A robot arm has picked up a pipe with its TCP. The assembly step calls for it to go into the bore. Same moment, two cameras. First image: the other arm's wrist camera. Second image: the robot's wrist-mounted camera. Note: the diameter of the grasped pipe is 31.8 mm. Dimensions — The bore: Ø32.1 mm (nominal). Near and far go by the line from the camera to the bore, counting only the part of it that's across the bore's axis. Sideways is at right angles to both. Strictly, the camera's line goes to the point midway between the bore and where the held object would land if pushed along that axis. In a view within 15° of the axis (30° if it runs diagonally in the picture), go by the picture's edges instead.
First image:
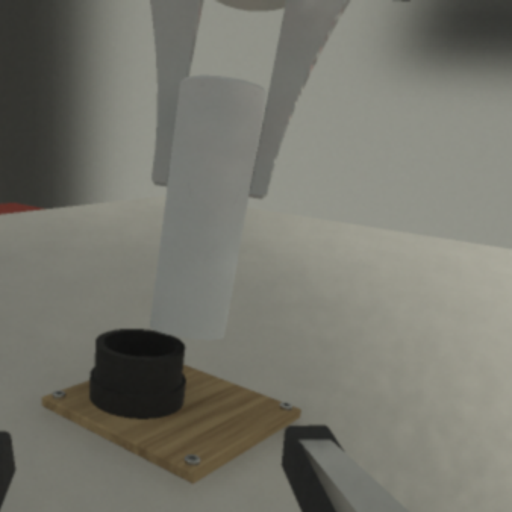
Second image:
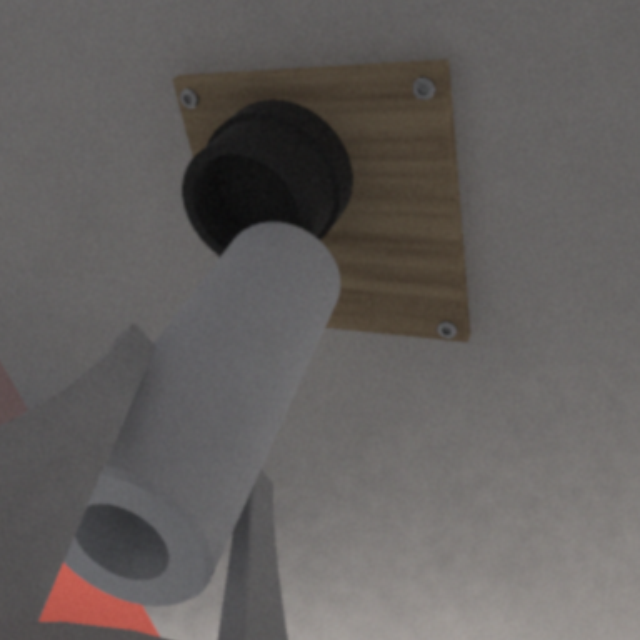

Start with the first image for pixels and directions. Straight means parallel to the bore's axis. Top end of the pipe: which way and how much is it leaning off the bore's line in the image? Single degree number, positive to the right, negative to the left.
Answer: 2.7°
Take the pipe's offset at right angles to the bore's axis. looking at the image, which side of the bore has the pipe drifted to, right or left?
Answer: right
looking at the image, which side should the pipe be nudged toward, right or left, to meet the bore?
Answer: left
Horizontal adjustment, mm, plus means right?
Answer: -19.2 mm
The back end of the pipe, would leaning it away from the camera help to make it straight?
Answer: No
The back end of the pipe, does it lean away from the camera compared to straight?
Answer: Yes
